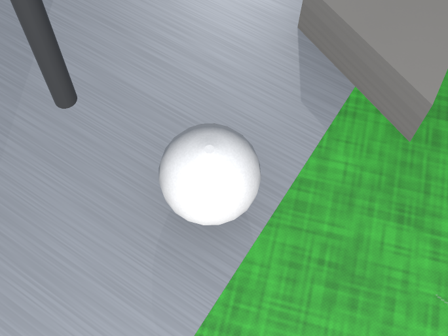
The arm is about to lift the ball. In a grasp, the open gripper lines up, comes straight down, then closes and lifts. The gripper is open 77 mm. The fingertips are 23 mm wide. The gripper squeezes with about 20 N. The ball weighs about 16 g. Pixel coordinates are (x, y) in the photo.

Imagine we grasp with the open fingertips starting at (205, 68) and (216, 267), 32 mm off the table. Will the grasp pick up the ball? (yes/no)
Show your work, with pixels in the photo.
Way in: clear.
The fingers overlap it by 5 mm from their tips.
They meet a corner or a slope.
That's too steep for friction to hold.
Answer: no
